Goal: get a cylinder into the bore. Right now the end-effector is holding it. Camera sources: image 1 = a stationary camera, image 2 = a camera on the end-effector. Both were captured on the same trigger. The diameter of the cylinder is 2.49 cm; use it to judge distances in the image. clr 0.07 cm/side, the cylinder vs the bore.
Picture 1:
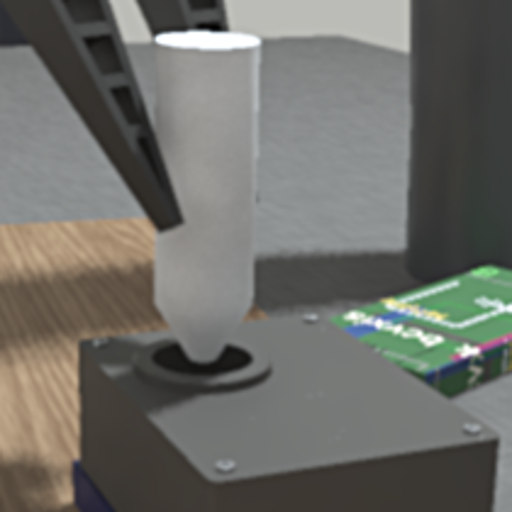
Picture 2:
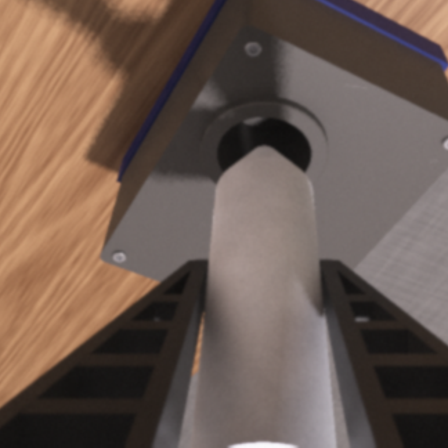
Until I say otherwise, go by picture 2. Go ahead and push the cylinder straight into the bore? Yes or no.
Yes. It's lined up and straight, so slide it straight in.

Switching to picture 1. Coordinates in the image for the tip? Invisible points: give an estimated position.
x=203, y=357

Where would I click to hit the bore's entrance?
x=202, y=357

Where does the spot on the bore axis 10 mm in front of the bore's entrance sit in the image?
x=203, y=320

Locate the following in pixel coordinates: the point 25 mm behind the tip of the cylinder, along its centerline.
x=204, y=263

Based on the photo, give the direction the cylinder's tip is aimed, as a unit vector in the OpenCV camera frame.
[-0.03, 0.95, 0.32]

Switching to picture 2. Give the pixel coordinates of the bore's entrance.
x=264, y=155

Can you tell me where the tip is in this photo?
x=264, y=156

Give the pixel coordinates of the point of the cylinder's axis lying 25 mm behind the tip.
x=264, y=225

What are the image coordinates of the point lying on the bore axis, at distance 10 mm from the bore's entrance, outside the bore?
x=264, y=180

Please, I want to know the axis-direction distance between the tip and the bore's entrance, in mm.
0.2

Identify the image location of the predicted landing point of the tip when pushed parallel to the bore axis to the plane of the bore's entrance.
x=264, y=155

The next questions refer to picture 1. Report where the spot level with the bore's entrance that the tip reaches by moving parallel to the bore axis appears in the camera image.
x=203, y=357

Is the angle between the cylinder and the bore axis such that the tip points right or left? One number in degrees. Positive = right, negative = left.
0
